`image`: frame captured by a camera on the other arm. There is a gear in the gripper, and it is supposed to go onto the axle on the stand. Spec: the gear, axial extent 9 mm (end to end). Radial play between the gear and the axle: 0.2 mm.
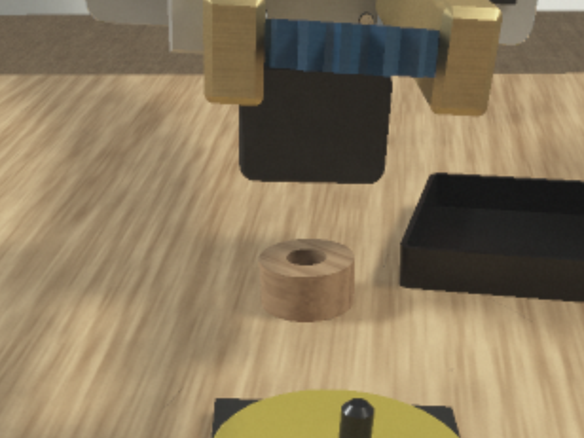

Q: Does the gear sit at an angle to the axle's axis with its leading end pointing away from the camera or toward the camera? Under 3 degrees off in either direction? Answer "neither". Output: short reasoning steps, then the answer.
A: Leading end at (348, 71)
10 mm back along its center line: (352, 18)
If it were straight, that would be at (352, 19)
The difference has a component of 1.8 px away from the camera
At about 0.94 px/mm, that's 1.8 / 0.94 = 1.9 mm
Its tail end leans asin(1.9 / 10) = 11° that way, so its leading end points toward the camera
=> toward
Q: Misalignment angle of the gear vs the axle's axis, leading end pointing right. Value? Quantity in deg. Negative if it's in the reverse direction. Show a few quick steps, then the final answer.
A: Leading end at (348, 71)
10 mm back along its center line: (352, 18)
If it were straight, that would be at (352, 19)
The difference has a component of 0.6 px left
At about 4.68 px/mm, that's 0.6 / 4.68 = 0.1 mm
Its tail end leans asin(0.1 / 10) = 1° that way, so its leading end points right
=> 1
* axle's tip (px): (358, 402)
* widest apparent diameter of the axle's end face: 20 px
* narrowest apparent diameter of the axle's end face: 10 px
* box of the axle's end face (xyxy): [348, 397, 368, 408]
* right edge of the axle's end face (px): (368, 403)
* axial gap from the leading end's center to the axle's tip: 84.6 mm
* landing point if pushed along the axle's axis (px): (322, 405)
